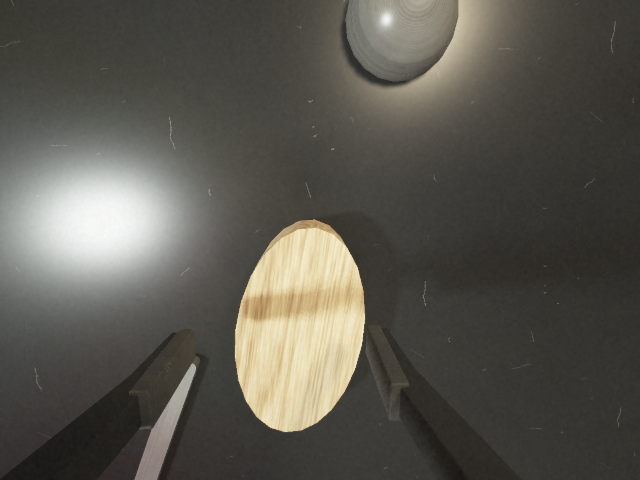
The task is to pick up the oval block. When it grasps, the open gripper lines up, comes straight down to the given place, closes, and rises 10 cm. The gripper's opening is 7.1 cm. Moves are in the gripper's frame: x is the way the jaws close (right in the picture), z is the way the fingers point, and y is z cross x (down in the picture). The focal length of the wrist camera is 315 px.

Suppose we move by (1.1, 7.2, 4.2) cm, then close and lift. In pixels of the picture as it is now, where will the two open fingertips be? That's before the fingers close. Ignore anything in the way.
(247, 417) and (366, 413)

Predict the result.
It slips out as the fingers close.
